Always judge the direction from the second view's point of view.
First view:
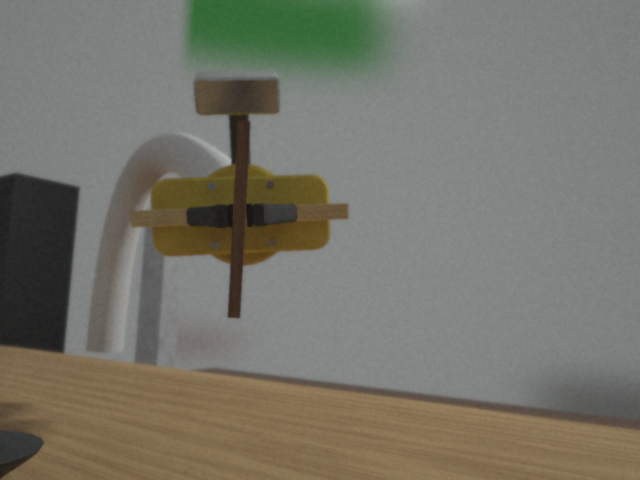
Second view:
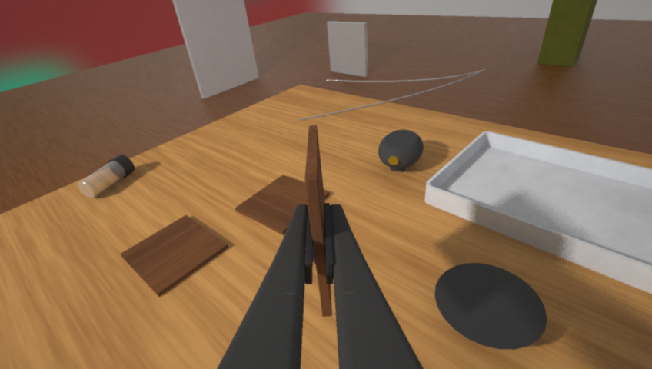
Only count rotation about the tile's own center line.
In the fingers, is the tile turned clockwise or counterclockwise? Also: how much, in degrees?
counterclockwise, 5 degrees
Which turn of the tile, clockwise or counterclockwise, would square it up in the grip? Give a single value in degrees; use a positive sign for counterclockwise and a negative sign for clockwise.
-5
